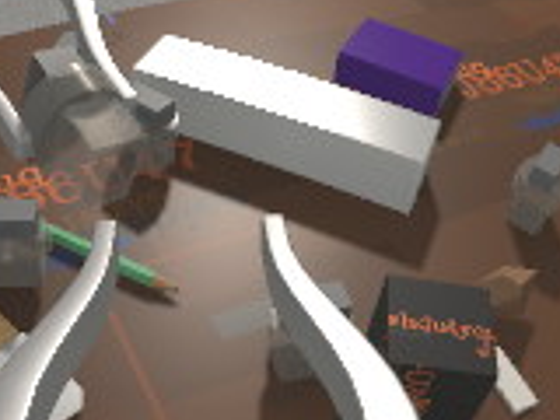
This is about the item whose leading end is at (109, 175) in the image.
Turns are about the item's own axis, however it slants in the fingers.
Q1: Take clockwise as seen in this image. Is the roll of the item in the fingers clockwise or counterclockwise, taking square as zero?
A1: clockwise
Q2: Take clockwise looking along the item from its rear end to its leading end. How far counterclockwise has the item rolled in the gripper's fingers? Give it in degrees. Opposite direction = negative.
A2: +10
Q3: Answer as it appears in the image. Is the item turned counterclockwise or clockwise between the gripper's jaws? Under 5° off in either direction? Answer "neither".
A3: clockwise
